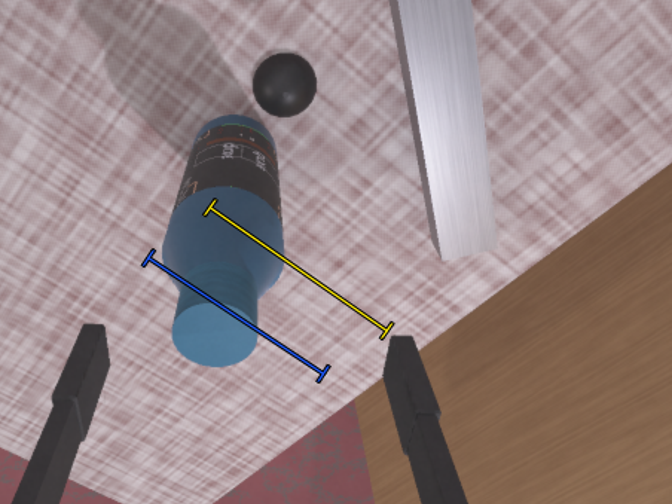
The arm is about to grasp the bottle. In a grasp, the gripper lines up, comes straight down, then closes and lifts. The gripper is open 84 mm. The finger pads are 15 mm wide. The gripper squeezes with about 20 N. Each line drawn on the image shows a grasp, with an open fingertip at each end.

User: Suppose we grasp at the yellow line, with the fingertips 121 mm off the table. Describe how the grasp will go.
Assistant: The fingers miss it, and close on air.
